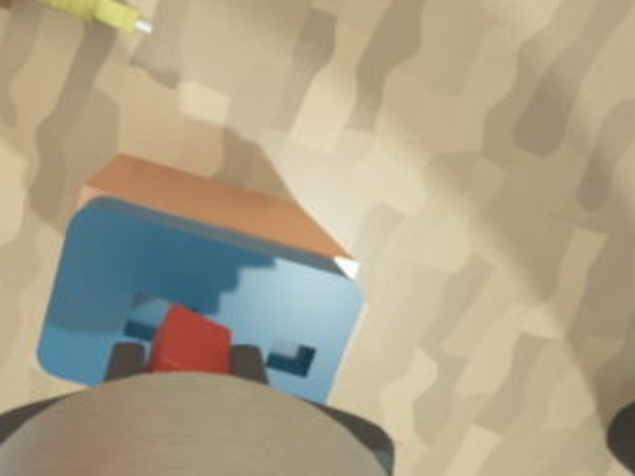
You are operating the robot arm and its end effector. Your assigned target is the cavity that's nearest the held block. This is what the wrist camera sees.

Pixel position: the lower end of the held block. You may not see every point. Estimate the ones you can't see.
(191, 333)

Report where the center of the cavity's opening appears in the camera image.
(160, 322)

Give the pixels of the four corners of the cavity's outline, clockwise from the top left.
(135, 291), (198, 308), (184, 352), (122, 335)

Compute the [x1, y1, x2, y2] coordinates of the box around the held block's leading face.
[155, 304, 227, 360]

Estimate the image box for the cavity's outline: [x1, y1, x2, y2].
[122, 291, 198, 352]

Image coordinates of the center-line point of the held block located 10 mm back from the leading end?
(188, 357)

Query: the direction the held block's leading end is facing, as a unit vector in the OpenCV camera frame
[0.08, -0.33, 0.94]

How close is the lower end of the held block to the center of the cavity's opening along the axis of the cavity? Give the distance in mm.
12 mm

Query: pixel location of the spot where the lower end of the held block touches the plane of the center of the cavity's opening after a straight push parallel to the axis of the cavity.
(191, 313)

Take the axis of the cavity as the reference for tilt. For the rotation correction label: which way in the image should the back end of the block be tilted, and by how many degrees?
Right, 3.8°

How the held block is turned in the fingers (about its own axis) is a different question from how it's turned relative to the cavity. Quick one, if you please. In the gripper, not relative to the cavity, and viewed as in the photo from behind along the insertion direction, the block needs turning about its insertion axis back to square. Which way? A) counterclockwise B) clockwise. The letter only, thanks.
A

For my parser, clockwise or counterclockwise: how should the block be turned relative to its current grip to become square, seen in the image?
counterclockwise

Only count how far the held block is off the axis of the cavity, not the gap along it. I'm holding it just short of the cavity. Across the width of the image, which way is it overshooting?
To the right.

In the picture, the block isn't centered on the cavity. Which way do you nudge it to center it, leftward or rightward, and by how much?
Leftward, 8 mm

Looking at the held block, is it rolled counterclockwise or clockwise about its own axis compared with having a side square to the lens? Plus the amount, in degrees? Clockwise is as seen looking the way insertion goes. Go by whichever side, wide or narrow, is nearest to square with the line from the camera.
18.7° clockwise

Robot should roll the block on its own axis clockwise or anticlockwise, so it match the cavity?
anticlockwise

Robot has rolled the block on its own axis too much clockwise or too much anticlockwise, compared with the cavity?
clockwise

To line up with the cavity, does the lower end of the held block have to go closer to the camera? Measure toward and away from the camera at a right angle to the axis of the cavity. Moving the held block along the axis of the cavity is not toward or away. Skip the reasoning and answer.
no

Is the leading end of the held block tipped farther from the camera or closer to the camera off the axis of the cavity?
closer

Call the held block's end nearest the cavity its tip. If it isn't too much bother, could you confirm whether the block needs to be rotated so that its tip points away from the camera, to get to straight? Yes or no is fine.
Yes
